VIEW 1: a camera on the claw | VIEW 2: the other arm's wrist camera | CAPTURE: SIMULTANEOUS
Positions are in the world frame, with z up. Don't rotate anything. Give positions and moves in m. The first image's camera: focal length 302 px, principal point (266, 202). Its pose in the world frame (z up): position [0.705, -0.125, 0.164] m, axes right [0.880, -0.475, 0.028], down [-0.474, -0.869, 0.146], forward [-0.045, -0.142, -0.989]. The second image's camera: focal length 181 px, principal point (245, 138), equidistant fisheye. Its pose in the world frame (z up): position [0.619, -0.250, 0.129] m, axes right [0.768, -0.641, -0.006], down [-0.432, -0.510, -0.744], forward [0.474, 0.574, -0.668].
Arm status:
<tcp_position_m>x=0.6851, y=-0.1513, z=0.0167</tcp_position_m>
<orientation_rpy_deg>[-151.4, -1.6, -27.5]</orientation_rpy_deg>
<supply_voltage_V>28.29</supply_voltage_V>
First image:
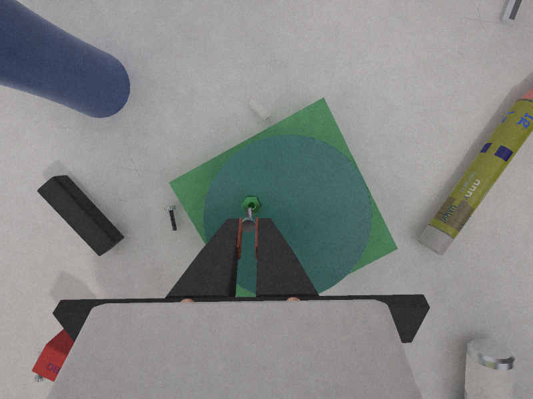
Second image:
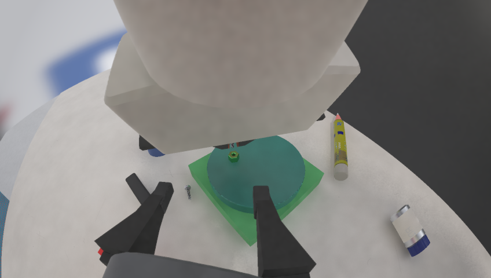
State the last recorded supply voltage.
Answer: 28.29 V

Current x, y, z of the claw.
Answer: x=0.6851, y=-0.1513, z=0.0167

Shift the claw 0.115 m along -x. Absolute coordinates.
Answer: x=0.5701, y=-0.1513, z=0.0167
